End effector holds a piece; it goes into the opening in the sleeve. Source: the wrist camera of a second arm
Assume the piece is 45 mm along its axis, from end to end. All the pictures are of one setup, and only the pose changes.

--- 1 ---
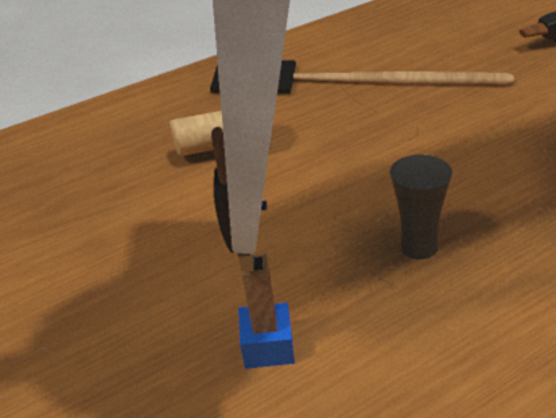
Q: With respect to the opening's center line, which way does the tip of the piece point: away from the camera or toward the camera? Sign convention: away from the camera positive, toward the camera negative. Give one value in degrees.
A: 0.1

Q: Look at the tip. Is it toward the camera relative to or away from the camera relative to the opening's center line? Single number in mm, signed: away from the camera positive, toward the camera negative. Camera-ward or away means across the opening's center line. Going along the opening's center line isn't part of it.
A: -4.7
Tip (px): (248, 266)

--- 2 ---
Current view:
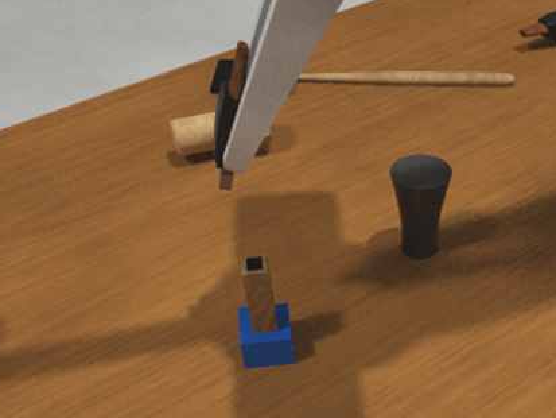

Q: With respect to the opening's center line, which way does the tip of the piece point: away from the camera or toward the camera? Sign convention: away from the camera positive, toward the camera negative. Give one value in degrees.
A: 5.1

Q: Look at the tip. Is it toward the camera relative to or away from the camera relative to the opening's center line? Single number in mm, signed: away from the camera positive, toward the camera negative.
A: 16.9
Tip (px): (224, 184)

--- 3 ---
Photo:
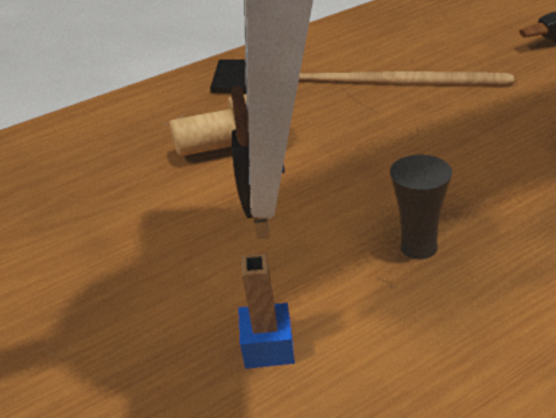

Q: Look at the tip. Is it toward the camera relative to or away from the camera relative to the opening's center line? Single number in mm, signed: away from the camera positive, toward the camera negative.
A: -1.3
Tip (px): (263, 233)

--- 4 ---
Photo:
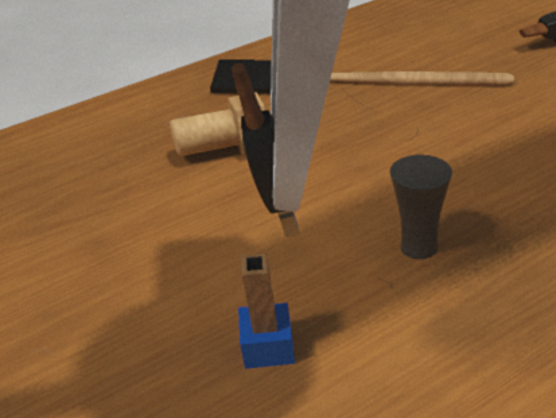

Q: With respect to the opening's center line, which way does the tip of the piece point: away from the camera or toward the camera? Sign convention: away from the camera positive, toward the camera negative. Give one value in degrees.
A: -4.8

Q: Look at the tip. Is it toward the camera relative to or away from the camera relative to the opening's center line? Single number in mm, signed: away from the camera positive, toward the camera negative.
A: -24.4
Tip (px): (292, 230)

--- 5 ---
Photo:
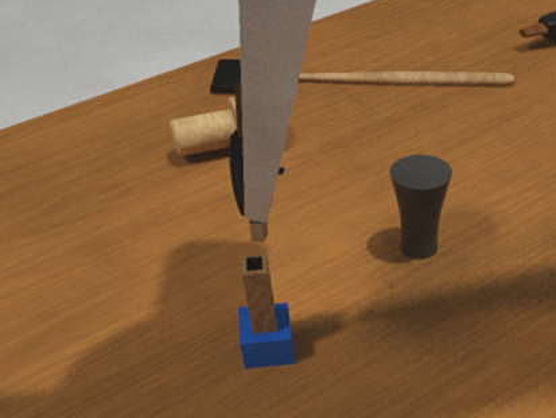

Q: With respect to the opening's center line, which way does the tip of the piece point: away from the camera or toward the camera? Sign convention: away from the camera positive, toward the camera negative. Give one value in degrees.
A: -10.7

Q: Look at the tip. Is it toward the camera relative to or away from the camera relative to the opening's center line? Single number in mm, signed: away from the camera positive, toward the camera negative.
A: -2.9
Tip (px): (260, 237)

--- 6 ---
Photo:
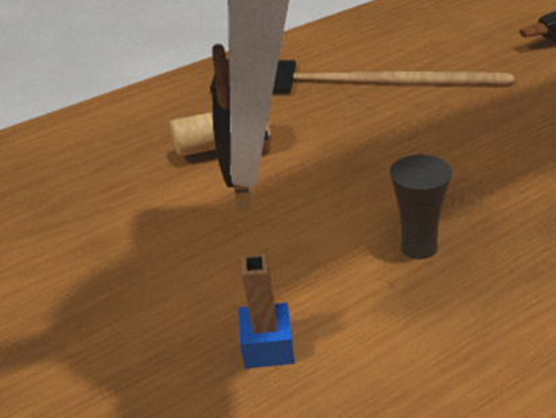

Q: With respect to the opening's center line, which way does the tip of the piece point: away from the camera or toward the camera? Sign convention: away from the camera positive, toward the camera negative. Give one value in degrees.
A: 0.0

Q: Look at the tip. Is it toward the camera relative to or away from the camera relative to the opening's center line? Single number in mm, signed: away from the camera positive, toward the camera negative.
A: -4.8
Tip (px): (244, 205)

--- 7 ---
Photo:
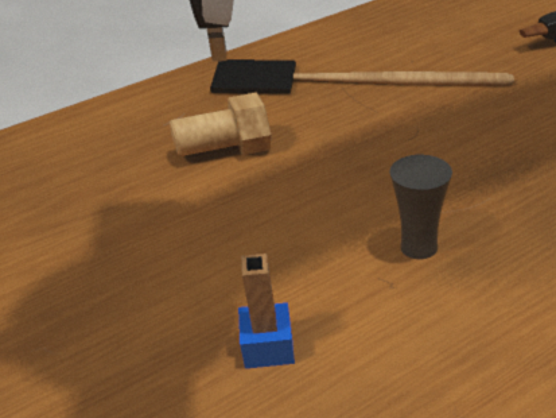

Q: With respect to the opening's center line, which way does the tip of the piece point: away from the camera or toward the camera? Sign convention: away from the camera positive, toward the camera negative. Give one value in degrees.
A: 0.0

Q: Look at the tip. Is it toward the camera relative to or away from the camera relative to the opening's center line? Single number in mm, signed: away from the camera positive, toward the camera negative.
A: 0.0
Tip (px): (219, 56)

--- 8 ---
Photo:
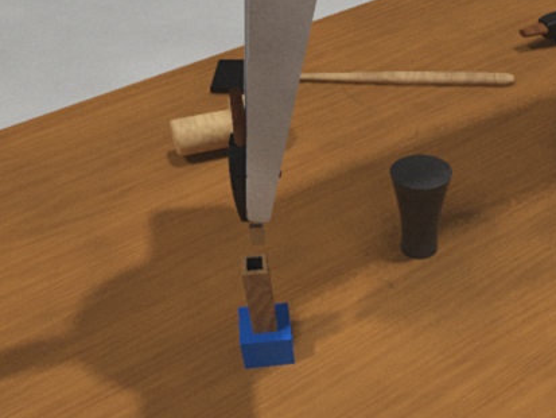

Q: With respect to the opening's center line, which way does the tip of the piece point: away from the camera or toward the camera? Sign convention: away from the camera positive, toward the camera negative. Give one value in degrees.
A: -6.1

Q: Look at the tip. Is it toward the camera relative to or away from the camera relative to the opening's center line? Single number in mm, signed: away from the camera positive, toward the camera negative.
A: -2.5
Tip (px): (258, 240)
